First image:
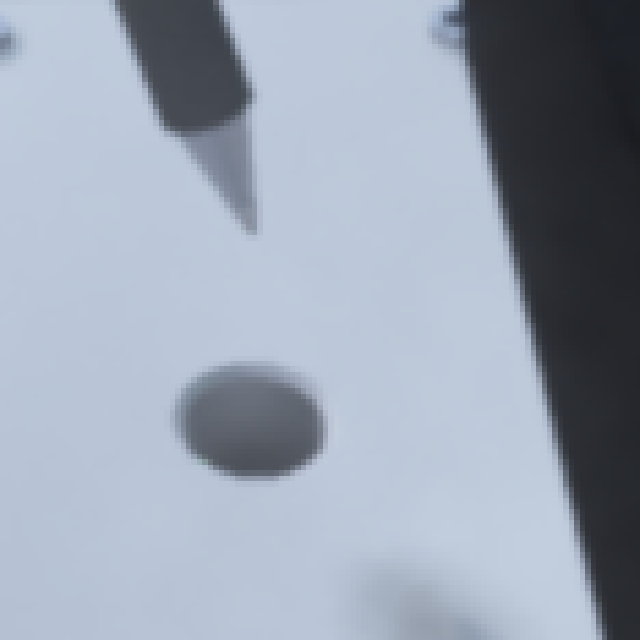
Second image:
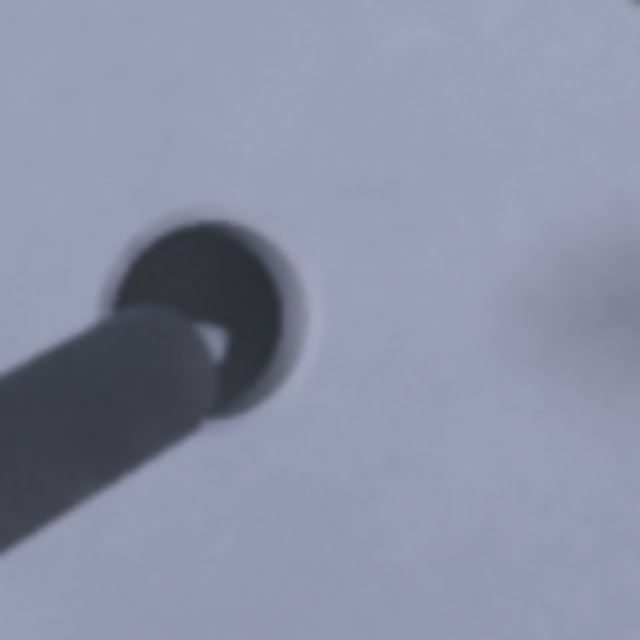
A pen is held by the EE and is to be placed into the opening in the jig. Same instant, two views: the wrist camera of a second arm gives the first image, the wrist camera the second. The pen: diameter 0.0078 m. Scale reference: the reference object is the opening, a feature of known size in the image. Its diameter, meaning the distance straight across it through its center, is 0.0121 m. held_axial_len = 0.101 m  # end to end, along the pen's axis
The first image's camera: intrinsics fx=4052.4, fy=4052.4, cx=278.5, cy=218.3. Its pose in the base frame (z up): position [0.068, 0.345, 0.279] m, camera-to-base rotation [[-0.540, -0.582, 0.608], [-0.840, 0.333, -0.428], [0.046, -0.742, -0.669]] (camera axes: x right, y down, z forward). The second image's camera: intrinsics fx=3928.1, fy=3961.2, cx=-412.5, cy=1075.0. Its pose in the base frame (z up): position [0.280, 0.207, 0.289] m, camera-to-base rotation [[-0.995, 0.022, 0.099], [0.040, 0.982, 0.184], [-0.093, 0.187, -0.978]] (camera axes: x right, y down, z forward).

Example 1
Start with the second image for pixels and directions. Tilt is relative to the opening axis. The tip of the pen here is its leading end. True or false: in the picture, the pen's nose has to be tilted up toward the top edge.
False
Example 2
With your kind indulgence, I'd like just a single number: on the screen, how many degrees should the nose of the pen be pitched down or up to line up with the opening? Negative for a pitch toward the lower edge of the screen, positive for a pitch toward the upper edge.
-11°
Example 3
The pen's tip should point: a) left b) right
a
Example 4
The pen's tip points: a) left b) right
b
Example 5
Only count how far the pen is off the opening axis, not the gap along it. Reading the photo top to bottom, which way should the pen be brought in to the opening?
Toward the top
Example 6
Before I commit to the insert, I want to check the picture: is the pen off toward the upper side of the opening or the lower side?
It's off toward the lower side in the picture.
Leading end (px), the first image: (253, 233)
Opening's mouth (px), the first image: (255, 420)
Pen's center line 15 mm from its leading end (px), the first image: (193, 72)
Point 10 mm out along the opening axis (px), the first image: (260, 333)
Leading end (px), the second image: (221, 335)
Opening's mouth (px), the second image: (210, 321)
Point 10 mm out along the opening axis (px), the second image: (220, 321)
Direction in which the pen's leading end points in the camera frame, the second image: [0.47, -0.35, 0.81]
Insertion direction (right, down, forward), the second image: [0.09, -0.19, 0.98]
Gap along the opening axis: 21.0 mm
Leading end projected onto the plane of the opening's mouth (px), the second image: (199, 334)
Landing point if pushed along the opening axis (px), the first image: (243, 418)
